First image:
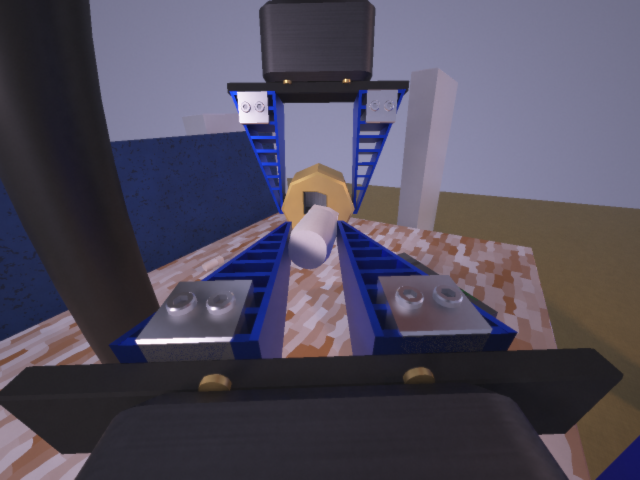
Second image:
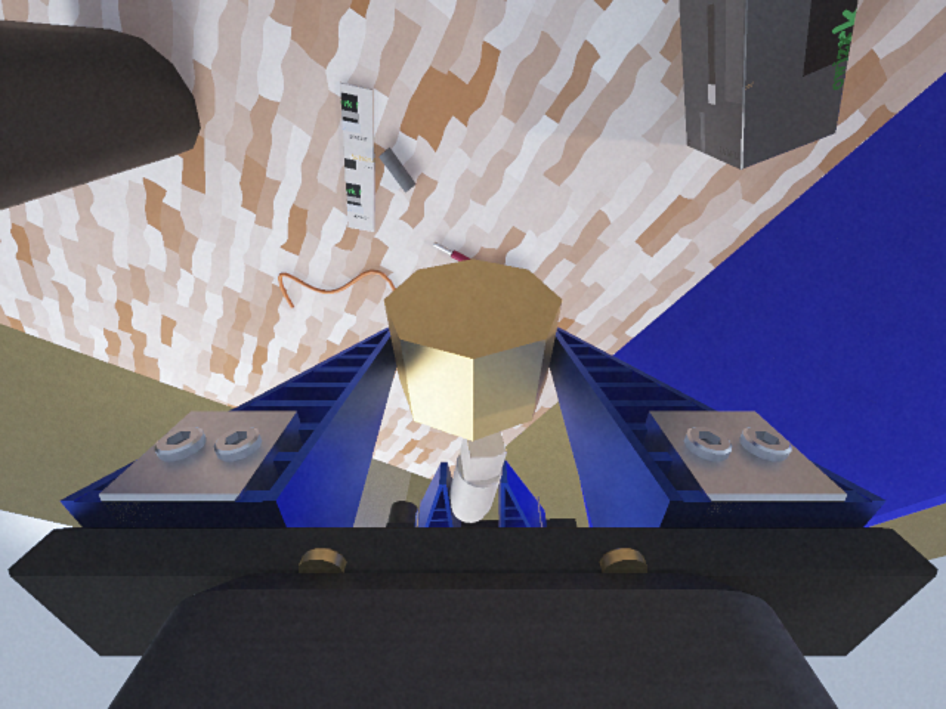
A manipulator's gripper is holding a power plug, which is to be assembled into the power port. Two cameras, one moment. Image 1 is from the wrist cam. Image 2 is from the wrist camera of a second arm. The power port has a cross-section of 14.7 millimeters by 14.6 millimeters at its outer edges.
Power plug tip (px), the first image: [324, 219]
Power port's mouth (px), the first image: [315, 203]
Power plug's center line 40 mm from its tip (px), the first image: [307, 249]
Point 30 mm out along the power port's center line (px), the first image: [312, 221]
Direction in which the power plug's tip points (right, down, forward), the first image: [0.19, -0.37, 0.91]
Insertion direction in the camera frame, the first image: [0.02, -0.46, 0.89]
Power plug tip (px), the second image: [486, 441]
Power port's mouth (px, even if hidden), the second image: [467, 391]
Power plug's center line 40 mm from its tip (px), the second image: [469, 502]
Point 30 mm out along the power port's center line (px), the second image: [468, 446]
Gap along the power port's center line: 27 mm
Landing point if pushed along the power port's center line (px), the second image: [488, 392]
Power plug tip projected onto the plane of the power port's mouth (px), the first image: [325, 203]

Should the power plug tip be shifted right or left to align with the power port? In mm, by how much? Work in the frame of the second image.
Left, 6 mm

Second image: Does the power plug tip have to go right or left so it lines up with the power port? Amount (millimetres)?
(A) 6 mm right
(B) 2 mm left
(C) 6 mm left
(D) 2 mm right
C

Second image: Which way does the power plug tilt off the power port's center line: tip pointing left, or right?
Right

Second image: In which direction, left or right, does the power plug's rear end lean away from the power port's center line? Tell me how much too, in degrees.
Left, 9 degrees

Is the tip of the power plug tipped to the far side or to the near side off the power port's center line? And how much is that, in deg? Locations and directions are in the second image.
Far side, 6 degrees

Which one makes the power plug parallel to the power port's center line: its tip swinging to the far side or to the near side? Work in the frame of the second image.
Near side
